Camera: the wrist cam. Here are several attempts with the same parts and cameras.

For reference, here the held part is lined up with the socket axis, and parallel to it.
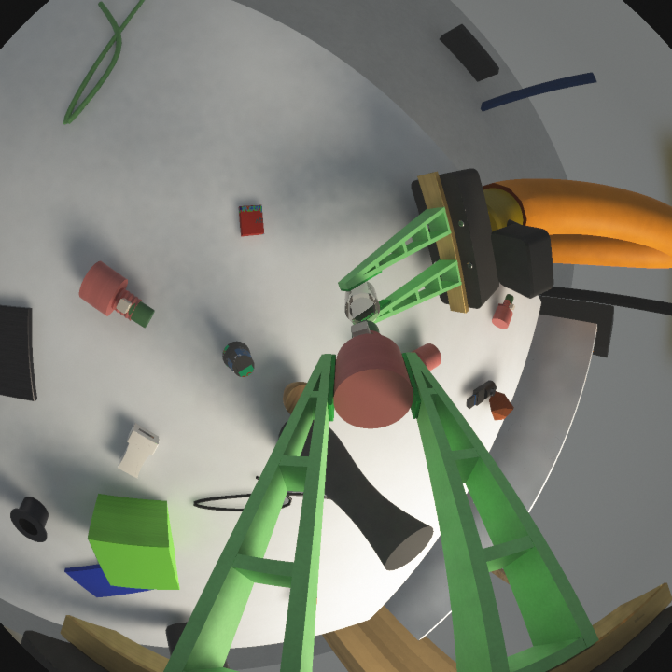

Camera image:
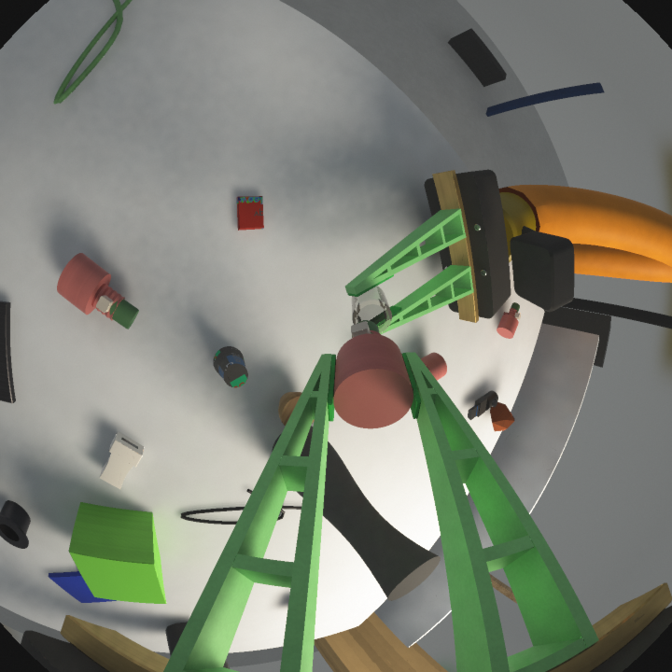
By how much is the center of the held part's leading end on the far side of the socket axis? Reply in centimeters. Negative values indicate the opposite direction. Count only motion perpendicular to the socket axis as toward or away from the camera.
0.2
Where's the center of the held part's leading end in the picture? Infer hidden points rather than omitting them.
[365, 331]
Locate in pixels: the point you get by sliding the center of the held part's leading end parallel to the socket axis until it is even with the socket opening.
[364, 323]
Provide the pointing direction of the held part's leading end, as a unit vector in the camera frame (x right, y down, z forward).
[0.04, -0.47, 0.88]
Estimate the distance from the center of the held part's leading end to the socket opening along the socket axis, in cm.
0.9 cm
